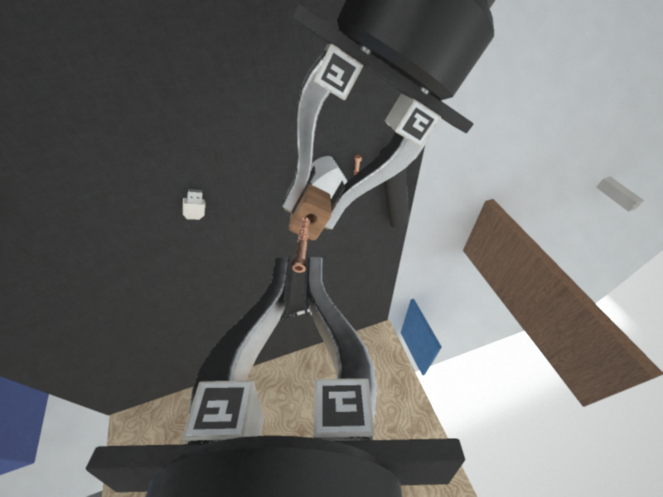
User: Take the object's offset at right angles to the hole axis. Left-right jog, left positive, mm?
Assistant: -3.2 mm
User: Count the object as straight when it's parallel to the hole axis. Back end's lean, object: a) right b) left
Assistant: b
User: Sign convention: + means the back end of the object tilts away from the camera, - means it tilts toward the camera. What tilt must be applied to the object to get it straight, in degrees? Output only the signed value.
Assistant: -11
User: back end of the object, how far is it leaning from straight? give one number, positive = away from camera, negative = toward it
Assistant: +11°
